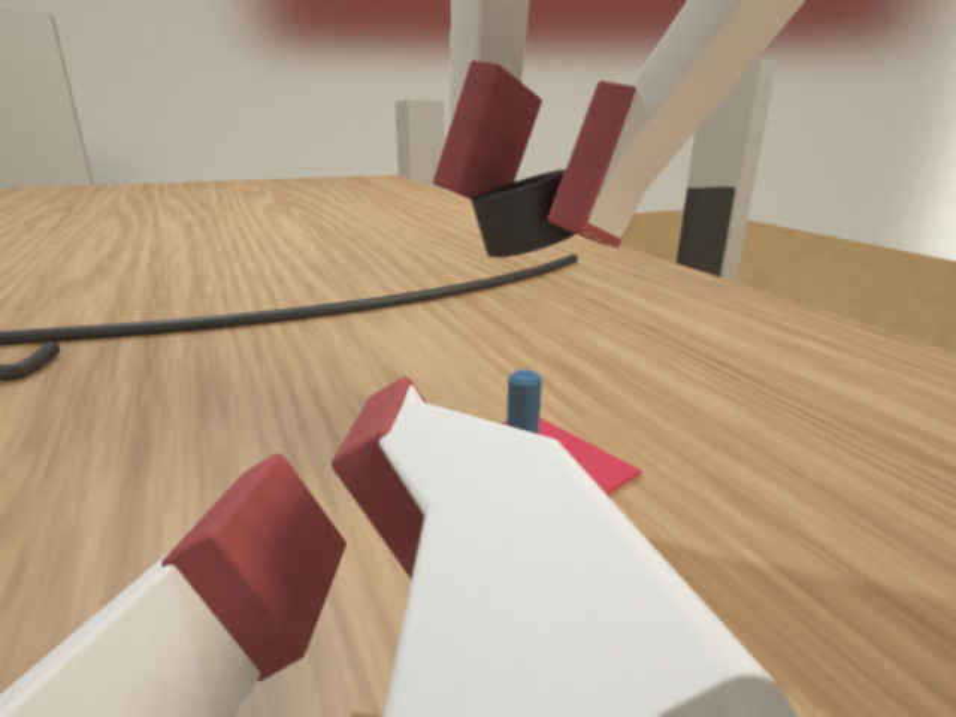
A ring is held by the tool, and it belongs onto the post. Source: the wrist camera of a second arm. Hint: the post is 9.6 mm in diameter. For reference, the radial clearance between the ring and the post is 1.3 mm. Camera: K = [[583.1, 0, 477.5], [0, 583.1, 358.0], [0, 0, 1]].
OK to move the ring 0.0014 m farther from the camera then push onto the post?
Not yet. That move goes the wrong way. Tilt the ring's top 18 degrees right, pivoting on its leading end. Move the ring 0.0014 m closer to the camera. Then push it straight on.
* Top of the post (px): (525, 374)
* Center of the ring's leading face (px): (534, 241)
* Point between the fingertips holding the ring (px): (523, 215)
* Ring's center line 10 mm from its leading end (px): (524, 203)
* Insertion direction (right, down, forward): [-0.01, 0.92, 0.39]
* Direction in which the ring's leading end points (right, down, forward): [0.29, 0.89, 0.34]
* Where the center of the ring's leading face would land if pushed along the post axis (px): (528, 372)
